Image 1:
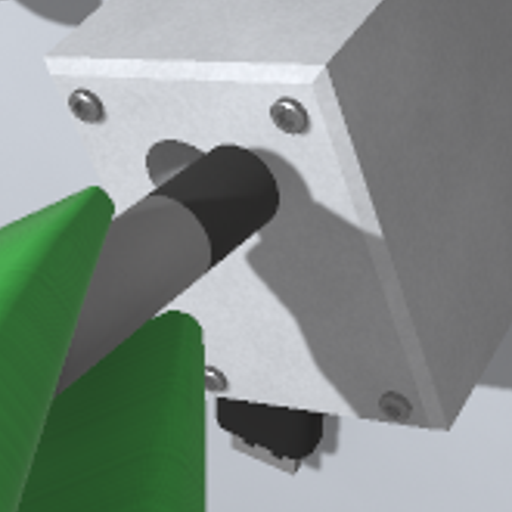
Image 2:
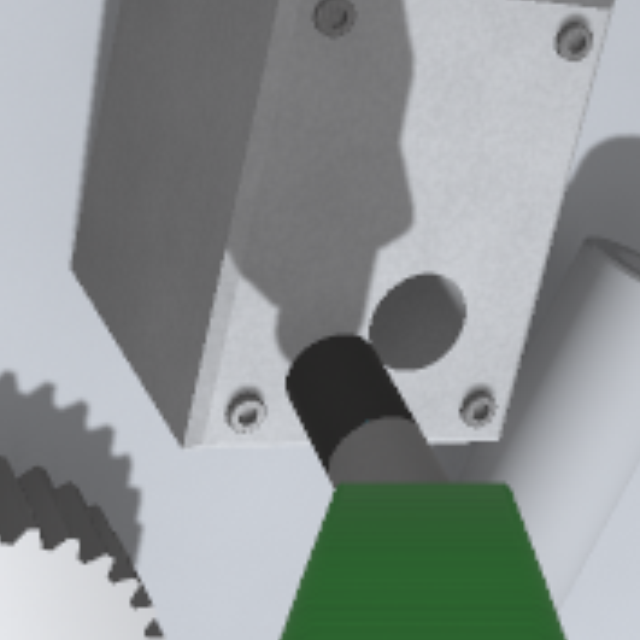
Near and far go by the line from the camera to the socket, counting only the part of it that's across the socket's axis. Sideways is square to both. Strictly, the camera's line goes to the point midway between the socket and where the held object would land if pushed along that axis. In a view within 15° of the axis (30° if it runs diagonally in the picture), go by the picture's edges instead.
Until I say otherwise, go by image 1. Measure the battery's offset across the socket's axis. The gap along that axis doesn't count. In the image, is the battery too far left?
No
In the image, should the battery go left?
Yes
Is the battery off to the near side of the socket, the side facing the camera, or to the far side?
near
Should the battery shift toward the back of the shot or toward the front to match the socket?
Toward the back
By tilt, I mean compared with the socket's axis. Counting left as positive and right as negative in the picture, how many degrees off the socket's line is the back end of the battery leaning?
8°
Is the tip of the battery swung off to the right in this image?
Yes.
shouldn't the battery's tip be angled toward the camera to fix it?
yes
